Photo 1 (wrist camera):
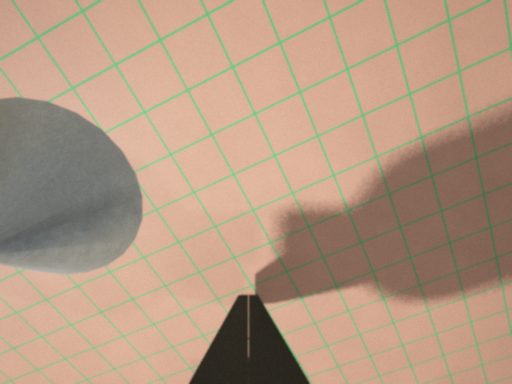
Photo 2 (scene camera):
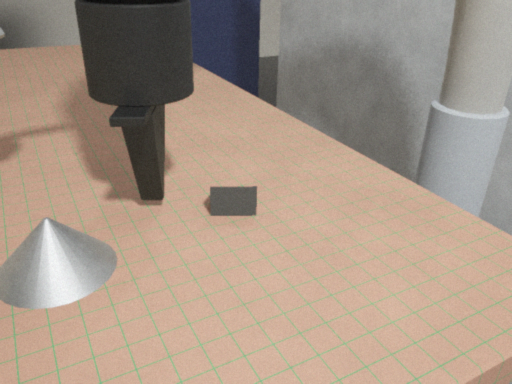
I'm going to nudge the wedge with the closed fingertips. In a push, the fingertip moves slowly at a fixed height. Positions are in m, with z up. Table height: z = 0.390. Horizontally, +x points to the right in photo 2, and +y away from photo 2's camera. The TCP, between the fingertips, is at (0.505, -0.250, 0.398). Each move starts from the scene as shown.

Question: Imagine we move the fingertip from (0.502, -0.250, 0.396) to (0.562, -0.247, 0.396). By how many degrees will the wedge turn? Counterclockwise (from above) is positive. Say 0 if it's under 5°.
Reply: 0

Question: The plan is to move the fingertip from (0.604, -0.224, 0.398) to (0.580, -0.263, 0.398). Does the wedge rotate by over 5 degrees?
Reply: Yes.

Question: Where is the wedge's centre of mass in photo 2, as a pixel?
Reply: (233, 197)

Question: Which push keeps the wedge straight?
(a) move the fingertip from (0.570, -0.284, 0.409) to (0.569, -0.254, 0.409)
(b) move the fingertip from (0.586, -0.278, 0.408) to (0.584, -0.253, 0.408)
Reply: (a)

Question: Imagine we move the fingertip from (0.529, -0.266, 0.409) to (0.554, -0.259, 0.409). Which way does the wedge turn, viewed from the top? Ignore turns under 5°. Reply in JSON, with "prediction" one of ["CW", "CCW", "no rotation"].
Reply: {"prediction": "CCW"}

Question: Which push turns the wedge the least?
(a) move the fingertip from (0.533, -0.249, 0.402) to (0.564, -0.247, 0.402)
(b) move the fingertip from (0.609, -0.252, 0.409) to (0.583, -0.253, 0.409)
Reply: (a)

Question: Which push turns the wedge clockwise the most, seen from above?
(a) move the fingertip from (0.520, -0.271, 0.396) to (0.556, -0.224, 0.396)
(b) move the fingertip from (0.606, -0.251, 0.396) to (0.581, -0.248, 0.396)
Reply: (a)

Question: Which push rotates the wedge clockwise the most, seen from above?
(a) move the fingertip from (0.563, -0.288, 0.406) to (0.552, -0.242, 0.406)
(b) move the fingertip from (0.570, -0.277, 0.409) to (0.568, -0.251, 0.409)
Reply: (a)
